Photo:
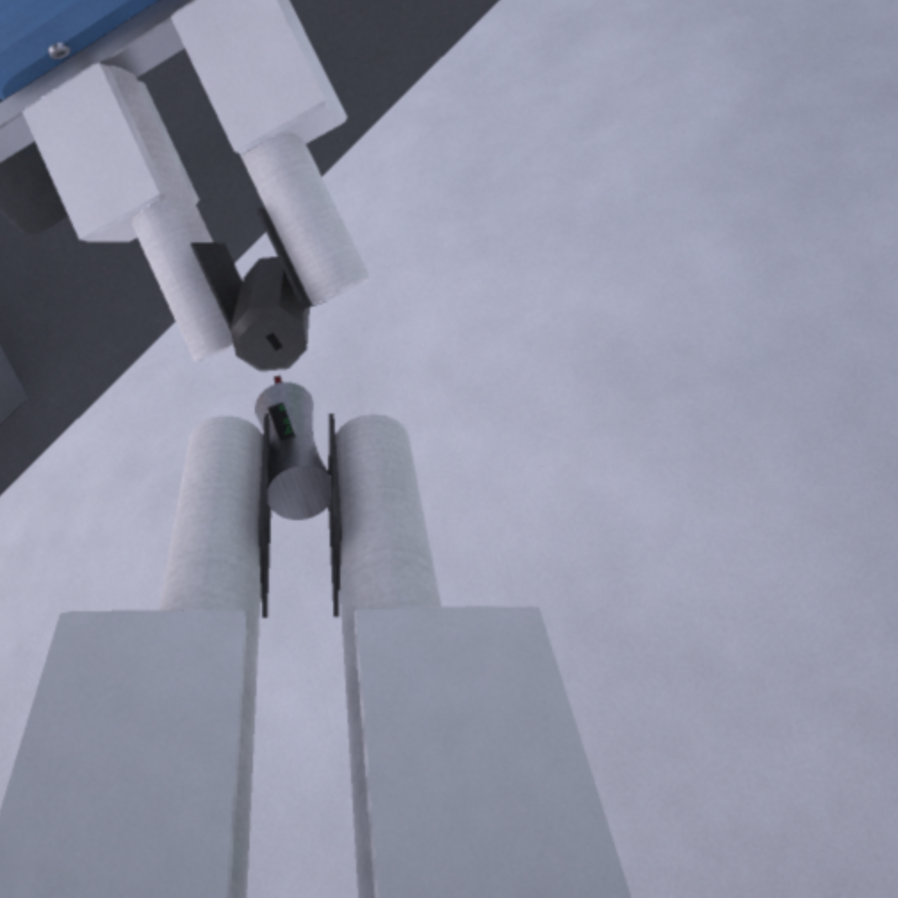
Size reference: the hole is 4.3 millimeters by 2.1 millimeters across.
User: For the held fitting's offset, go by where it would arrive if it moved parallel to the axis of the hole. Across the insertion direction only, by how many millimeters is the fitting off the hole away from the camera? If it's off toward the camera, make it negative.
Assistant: +2.9 mm
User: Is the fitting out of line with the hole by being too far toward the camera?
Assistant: No
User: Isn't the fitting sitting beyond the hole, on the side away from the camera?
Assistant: Yes
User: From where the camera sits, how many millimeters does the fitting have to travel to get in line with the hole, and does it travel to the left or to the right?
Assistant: 2.1 mm, to the left
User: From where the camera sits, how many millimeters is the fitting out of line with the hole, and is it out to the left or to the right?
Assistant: 2.1 mm, to the right
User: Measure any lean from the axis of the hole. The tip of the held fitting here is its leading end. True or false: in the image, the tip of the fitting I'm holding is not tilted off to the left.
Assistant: False
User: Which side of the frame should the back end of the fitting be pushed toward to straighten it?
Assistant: Left
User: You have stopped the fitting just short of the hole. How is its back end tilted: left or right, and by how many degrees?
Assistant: Right, 10°
